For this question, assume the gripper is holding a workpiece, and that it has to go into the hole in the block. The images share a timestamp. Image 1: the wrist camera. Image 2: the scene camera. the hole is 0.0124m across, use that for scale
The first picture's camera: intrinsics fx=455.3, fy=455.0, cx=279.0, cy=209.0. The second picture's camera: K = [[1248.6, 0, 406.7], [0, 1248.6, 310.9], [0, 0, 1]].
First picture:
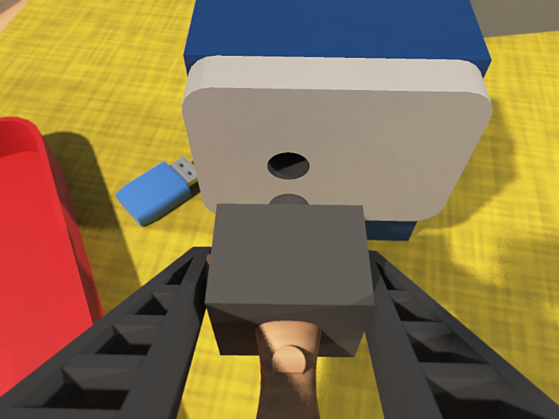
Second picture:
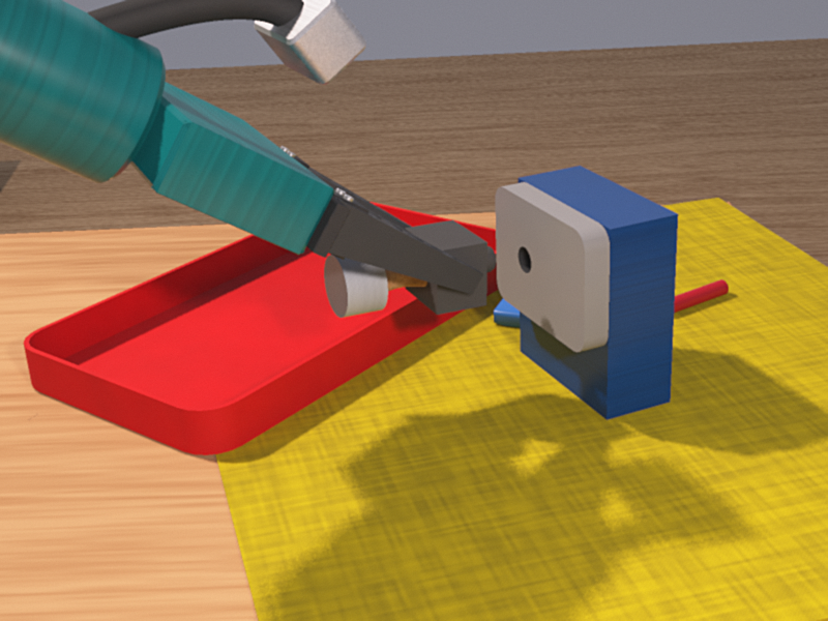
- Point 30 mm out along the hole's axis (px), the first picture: (286, 256)
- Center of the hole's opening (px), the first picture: (288, 166)
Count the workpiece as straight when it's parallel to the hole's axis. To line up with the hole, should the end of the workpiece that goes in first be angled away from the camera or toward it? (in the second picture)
toward
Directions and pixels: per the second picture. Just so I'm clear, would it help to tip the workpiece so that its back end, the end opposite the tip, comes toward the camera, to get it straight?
No
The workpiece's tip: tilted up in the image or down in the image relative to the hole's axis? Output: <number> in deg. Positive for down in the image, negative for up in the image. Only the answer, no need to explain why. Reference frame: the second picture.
2
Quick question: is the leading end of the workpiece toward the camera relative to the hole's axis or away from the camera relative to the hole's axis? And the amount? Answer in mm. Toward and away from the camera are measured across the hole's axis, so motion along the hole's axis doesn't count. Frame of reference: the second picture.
Toward, 2 mm
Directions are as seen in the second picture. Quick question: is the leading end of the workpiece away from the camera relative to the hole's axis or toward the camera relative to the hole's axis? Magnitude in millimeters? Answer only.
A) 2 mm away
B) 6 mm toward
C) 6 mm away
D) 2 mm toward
D
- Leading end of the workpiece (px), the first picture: (288, 206)
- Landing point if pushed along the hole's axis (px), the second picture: (524, 250)
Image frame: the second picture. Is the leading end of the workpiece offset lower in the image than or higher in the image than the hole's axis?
Higher
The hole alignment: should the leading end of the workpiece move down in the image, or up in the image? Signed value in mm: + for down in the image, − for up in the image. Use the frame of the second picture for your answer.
4
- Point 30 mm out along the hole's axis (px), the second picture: (465, 273)
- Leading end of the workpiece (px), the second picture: (490, 258)
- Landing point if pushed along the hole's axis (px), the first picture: (289, 155)
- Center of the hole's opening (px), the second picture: (524, 259)
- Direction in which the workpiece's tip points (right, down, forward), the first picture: [0.01, -0.80, 0.60]
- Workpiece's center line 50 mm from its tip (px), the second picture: (388, 276)
